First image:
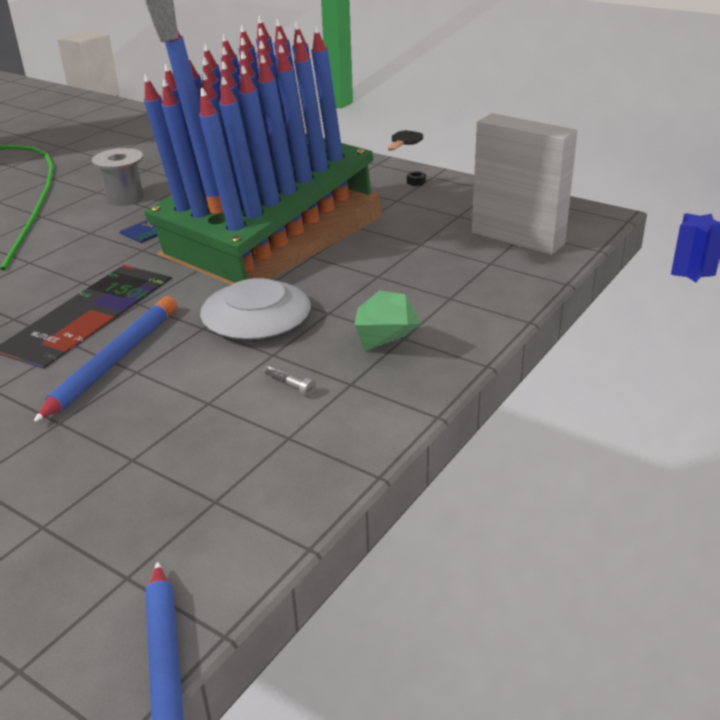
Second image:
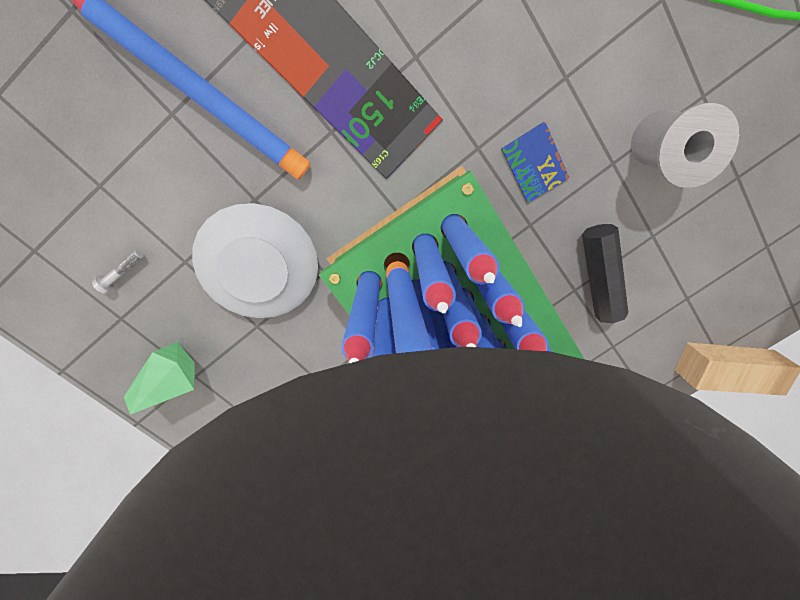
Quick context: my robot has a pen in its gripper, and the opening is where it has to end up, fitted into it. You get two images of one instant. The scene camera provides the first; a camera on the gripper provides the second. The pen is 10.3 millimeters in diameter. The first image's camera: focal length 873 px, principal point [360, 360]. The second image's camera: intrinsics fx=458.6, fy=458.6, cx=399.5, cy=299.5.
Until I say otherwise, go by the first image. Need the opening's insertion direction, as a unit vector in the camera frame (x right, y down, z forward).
[0.12, 0.75, 0.64]
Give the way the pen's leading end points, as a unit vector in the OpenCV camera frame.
[0.14, 0.78, 0.61]
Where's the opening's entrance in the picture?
[217, 219]
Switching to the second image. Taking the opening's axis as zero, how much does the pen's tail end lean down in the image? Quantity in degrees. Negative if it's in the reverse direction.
0.0
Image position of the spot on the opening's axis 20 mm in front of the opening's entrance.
[397, 277]
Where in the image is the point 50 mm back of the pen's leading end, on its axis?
[405, 308]
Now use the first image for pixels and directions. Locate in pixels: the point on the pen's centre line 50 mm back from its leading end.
[198, 133]
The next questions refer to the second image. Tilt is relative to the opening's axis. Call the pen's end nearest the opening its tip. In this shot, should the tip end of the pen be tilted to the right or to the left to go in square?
It should be tilted to the right.
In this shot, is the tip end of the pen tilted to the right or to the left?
It's tilted to the left.
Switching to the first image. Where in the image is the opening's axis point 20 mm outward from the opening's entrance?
[210, 190]
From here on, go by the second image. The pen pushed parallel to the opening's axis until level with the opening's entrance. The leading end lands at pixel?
[397, 269]
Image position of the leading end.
[397, 271]
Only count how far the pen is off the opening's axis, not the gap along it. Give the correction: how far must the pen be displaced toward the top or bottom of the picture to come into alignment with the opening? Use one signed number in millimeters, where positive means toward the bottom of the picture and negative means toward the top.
-1.8 mm
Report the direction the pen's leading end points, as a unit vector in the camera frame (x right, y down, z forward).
[-0.06, -0.32, 0.95]
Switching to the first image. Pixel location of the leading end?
[218, 210]
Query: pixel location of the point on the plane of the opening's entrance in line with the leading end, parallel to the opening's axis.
[220, 218]
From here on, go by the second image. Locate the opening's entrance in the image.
[396, 265]
